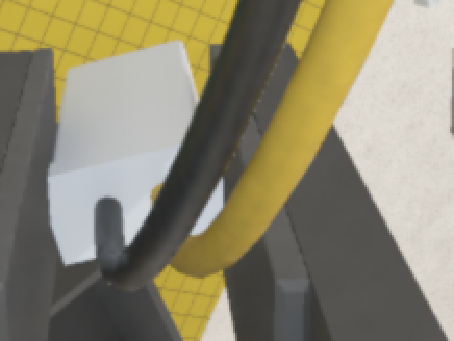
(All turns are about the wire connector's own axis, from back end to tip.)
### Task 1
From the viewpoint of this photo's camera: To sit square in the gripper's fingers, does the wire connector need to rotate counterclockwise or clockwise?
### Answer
clockwise
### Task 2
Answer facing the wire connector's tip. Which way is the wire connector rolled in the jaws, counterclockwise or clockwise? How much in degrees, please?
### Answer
clockwise, 14 degrees
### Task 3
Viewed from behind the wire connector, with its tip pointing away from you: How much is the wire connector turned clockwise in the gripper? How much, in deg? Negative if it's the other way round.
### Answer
-14
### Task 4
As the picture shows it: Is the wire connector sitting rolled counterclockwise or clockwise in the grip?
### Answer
counterclockwise
